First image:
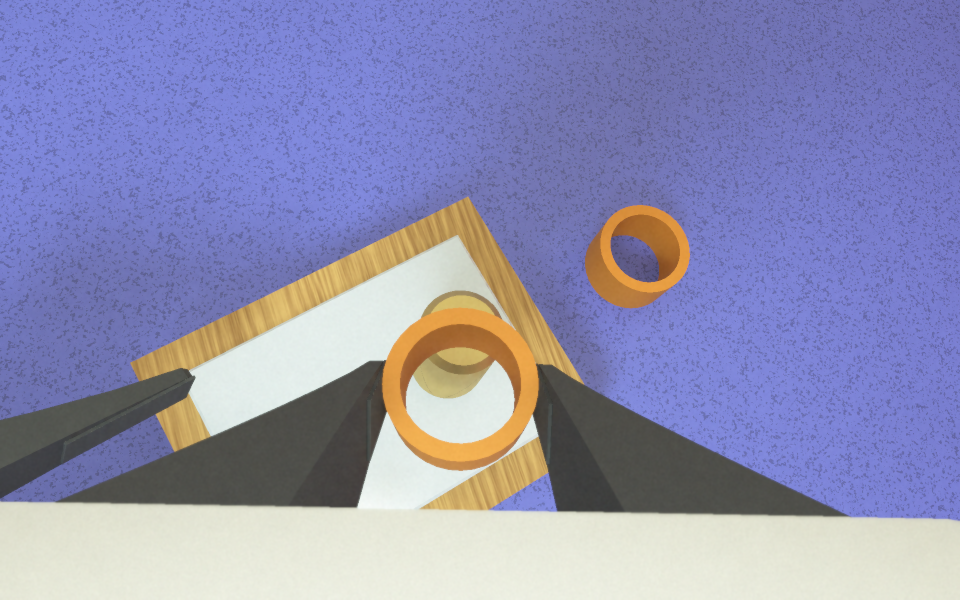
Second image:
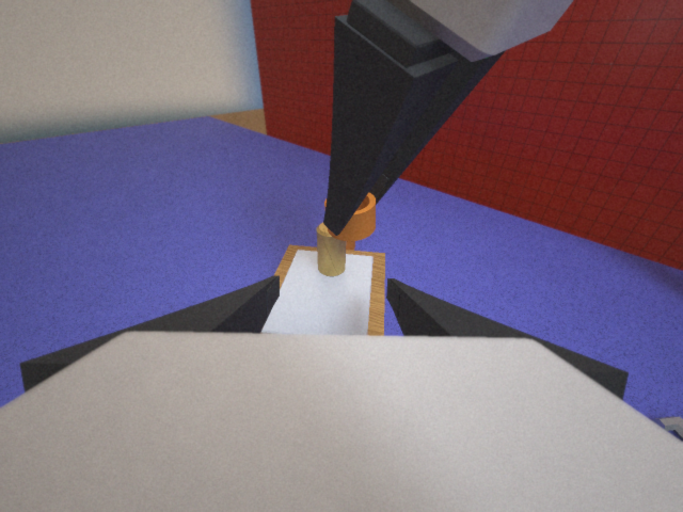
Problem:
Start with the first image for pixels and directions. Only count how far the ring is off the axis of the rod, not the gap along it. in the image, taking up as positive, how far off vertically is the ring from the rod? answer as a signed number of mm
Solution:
-19.7 mm

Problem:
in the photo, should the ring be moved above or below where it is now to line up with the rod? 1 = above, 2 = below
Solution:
1

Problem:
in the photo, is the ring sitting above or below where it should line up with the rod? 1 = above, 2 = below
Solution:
2

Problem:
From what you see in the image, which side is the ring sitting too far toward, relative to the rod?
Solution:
The left

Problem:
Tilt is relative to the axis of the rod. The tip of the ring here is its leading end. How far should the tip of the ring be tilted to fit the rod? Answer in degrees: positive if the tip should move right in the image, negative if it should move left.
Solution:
-7°
